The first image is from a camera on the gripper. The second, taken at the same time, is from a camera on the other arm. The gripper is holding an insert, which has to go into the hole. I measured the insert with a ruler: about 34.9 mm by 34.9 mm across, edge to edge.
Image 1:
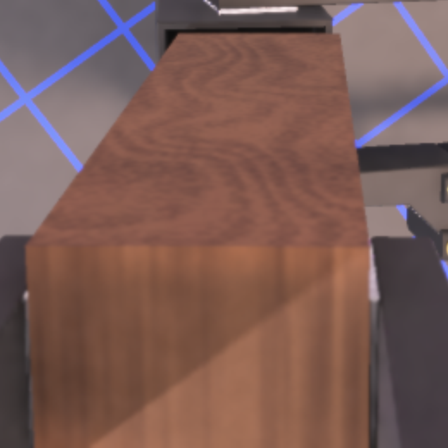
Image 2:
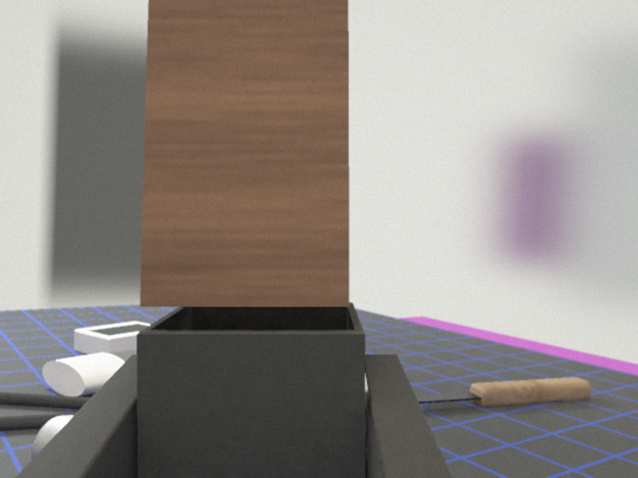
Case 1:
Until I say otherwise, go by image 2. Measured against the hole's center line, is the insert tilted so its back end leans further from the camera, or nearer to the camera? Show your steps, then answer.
Tip at (255, 305)
50 mm back along its center line: (258, 55)
If it were straight, that would be at (254, 45)
The difference has a component of 8.2 px further from the camera
At about 1.37 px/mm, that's 8.2 / 1.37 = 6.0 mm
Its back end leans asin(6.0 / 50) = 7° that way, so its tip points nearer to the camera
So: further

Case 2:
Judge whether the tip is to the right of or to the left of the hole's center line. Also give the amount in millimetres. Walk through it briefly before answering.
Tip at (255, 305), hole at (261, 314)
Gap along the axis ≈ 2.3 mm
Pushed straight in, it lands at (255, 316)
Its miss has a component of 6.0 px to the left
Scale that way ≈ 5.12 px/mm
Offset = 6.0 / 5.12 = 1.2 mm
So: 1.2 mm left

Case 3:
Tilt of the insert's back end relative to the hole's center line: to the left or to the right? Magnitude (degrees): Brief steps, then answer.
Tip at (255, 305)
50 mm back along its center line: (258, 55)
If it were straight, that would be at (254, 45)
The difference has a component of 3.2 px to the right
At about 5.11 px/mm, that's 3.2 / 5.11 = 0.6 mm
Its back end leans asin(0.6 / 50) = 1° that way, so its tip points to the left
So: 1 deg right

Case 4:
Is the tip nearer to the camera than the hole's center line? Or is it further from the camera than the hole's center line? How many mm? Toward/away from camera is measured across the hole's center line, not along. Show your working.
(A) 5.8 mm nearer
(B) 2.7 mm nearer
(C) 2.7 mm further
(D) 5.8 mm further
Image 2: tip at (255, 305), hole at (261, 314)
Image 1: tip at (259, 112), hole at (246, 106)
Let g be the gap along the axis, d the offset away from image 2's camera, and s the offset to the right in image 2
s ≈ -1.2 mm
In image 2 it looks 1.8 mm out along the axis: 0.99 g + 0.15 d = 1.8
In image 1 it looks 2.5 mm across the axis (right is positive): -0.99 d + 0.13 s = 2.5
Solving: g = 2.2 mm, d = -2.7 mm
So: B

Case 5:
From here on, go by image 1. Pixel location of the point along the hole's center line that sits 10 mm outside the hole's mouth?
(249, 117)

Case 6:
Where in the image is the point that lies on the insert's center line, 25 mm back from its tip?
(253, 143)

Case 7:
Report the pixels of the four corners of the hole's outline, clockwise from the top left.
(164, 29), (325, 26), (325, 180), (168, 186)

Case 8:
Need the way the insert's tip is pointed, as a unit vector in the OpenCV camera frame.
[0.02, -0.17, 0.99]

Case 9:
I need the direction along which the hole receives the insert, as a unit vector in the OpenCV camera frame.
[-0.10, -0.17, 0.98]

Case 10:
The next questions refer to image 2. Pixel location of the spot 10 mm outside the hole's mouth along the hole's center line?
(261, 264)

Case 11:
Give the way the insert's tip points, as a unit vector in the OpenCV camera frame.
[0.00, 1.00, -0.09]

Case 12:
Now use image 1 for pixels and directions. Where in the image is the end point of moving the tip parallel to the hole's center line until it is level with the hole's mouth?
(259, 110)

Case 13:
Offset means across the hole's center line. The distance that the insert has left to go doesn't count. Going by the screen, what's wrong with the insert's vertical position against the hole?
It's low
